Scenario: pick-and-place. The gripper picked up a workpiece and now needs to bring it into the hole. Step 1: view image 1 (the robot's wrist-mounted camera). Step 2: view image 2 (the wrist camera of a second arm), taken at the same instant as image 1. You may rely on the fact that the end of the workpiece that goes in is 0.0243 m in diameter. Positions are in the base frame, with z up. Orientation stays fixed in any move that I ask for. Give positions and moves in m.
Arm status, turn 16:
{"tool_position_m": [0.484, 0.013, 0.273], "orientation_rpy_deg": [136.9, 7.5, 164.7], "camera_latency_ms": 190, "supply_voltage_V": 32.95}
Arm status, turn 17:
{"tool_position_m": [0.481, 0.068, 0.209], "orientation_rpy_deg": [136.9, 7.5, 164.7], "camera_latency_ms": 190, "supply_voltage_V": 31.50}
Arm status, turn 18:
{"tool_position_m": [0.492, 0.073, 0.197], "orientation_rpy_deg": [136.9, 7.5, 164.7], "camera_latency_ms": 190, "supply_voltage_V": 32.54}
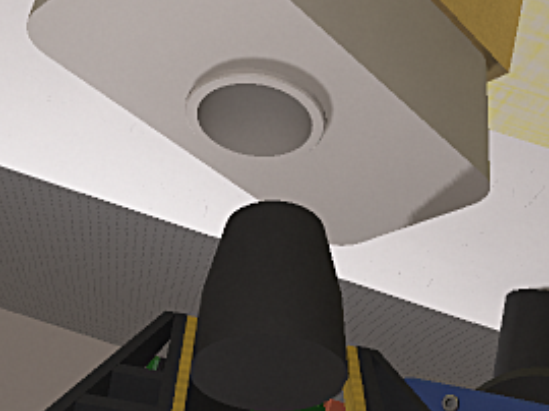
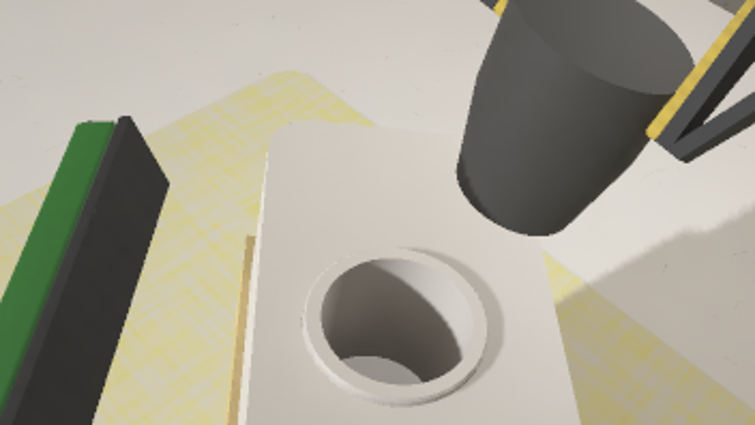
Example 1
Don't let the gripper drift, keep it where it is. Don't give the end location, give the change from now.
[0.000, 0.000, 0.000]
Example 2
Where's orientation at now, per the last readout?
[136.9, 7.5, 164.7]
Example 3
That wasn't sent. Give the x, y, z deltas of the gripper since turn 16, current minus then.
[0.008, 0.060, -0.076]
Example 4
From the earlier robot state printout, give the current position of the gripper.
[0.492, 0.073, 0.197]
